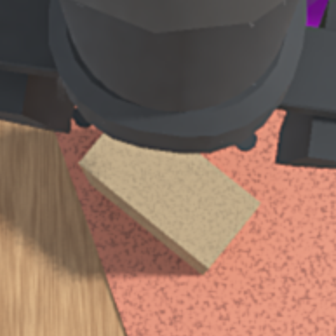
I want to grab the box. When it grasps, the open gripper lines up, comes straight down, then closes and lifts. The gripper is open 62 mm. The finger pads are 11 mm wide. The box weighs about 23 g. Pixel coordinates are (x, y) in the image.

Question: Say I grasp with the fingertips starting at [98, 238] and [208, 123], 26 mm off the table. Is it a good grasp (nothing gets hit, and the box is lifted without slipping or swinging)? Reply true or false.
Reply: true
